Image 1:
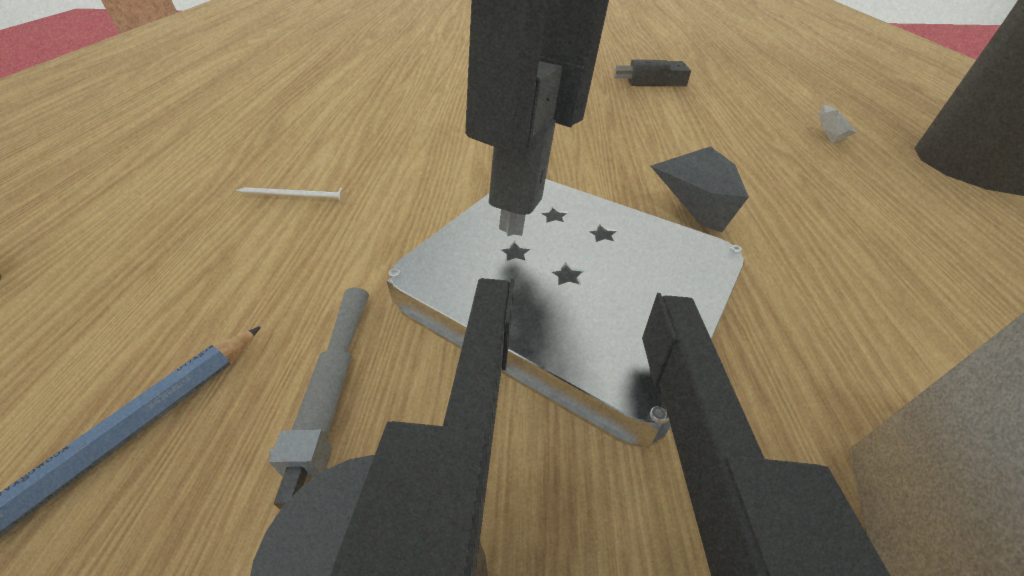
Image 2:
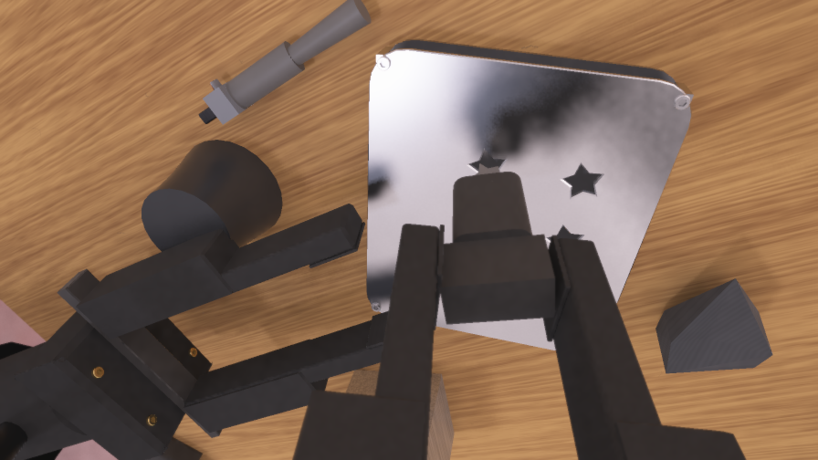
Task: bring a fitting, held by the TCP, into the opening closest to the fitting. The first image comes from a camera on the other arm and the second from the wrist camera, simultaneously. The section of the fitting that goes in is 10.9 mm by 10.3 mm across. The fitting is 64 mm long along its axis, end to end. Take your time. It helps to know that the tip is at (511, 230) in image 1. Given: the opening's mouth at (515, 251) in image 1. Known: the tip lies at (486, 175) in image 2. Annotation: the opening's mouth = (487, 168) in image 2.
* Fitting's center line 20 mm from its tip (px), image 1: (517, 188)
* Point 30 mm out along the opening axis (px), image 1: (516, 193)
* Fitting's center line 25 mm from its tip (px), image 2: (489, 215)
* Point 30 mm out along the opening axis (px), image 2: (479, 208)
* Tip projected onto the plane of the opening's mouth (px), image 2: (488, 163)
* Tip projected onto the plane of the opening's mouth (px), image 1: (511, 249)
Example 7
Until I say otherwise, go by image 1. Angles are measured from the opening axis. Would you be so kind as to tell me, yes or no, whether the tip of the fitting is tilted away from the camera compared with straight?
No
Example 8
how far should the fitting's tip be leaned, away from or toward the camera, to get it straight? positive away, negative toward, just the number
+6°
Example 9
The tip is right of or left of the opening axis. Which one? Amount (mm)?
Left, 1.7 mm
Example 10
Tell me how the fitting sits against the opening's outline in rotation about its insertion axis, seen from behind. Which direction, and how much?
Counterclockwise, 14 degrees
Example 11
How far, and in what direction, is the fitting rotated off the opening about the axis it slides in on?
14 degrees counterclockwise
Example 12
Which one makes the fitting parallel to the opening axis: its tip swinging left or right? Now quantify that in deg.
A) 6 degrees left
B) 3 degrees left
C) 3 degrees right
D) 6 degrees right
D
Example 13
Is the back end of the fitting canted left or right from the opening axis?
Right
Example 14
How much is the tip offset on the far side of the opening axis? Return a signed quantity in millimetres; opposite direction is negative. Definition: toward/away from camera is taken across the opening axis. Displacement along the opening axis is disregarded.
1.2
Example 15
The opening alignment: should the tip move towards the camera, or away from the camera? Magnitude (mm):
Towards, 1.2 mm
